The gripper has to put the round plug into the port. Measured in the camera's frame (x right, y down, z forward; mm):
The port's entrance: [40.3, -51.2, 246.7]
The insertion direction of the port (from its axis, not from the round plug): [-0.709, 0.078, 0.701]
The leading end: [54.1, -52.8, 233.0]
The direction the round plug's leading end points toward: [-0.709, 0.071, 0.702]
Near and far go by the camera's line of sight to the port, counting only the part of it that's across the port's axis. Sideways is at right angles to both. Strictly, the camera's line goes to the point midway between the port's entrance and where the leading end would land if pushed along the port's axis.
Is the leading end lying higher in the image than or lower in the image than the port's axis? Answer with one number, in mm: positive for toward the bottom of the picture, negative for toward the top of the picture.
0

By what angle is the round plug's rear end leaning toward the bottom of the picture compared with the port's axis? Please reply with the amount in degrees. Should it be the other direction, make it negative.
0

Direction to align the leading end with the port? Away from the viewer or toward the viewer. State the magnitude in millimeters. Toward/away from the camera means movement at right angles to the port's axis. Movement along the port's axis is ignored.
0 mm
